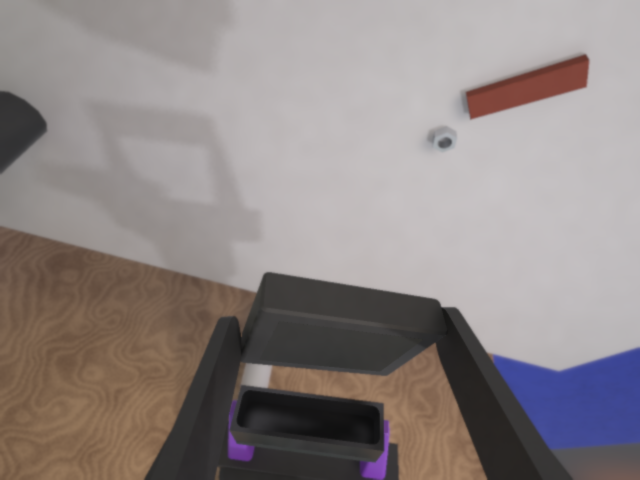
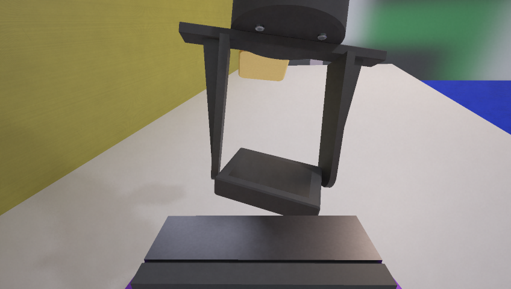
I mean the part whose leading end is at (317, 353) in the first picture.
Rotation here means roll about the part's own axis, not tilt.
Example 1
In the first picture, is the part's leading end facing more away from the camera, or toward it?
Away

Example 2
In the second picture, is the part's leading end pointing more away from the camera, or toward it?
Toward

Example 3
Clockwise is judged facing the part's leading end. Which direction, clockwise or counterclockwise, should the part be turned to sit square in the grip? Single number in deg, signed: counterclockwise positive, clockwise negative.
-1
